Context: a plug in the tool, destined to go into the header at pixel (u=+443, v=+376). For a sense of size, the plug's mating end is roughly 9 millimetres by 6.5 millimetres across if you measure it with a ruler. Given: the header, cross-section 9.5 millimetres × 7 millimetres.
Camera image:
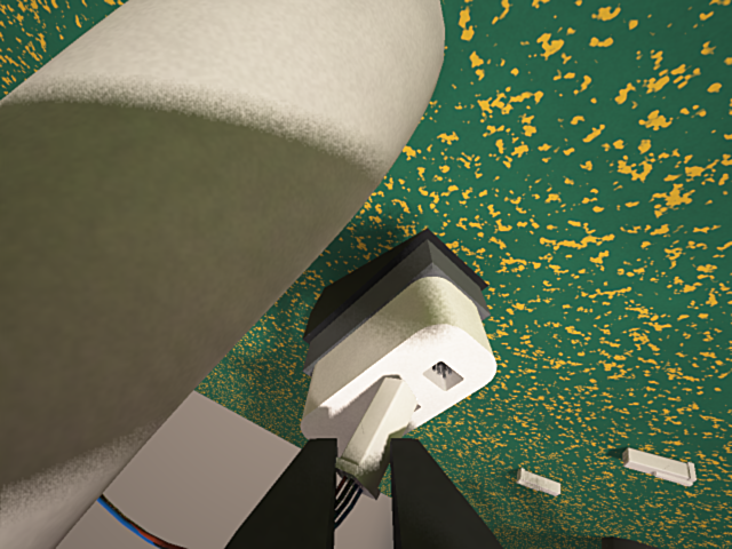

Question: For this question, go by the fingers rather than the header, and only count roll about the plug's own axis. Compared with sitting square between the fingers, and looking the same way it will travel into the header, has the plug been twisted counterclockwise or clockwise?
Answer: counterclockwise

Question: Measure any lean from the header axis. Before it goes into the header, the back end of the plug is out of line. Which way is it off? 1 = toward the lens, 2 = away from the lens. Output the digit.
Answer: 2

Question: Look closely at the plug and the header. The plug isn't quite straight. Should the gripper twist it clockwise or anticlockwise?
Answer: anticlockwise

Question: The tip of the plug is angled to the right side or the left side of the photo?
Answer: It is angled to the right side.

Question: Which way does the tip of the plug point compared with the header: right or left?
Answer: Right

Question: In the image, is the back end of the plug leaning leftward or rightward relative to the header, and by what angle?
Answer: Leftward, 28°

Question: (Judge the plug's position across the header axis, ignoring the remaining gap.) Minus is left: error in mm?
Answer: -11 mm
